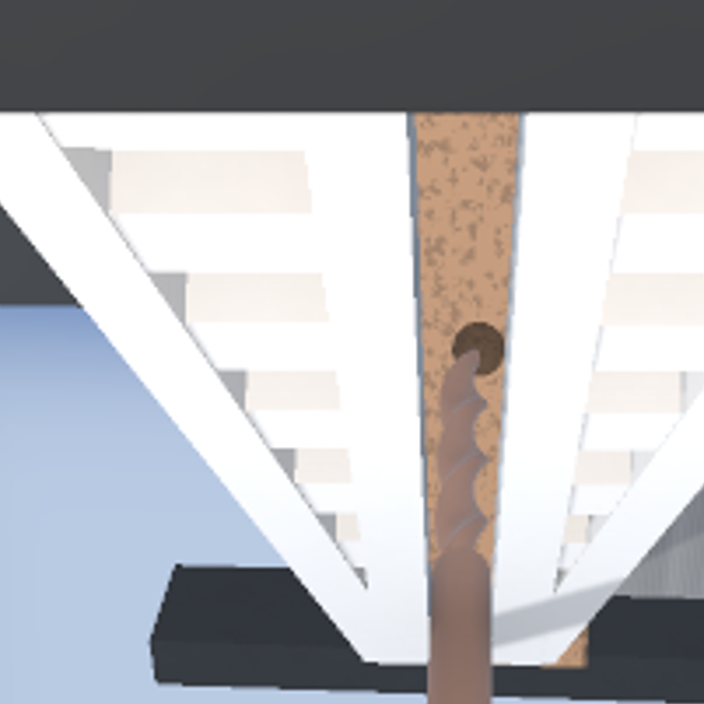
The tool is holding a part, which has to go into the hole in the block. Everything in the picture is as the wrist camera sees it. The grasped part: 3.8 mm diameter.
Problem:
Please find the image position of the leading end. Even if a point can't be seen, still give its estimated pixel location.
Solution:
(463, 369)

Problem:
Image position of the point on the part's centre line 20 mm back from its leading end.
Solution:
(462, 482)

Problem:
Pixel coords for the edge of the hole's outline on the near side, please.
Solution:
(482, 322)

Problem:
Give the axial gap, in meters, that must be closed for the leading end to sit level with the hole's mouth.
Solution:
0.0065 m

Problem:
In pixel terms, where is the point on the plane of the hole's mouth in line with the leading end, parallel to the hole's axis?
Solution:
(467, 341)

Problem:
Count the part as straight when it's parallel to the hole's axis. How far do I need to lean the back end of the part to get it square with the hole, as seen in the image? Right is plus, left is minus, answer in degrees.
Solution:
-3°

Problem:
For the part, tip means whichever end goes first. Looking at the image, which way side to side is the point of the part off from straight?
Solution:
Left

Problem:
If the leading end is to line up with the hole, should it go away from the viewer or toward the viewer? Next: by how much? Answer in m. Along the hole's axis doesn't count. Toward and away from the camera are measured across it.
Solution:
0.0005 m away

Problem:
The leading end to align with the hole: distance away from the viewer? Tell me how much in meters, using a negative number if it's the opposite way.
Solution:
0.0005

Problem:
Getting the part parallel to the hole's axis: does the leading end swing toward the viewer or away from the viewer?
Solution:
Away

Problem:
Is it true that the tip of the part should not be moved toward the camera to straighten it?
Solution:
Yes

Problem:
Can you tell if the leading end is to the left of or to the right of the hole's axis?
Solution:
Left

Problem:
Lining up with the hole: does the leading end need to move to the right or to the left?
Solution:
Right

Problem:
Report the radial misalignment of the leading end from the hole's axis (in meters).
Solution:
0.0011
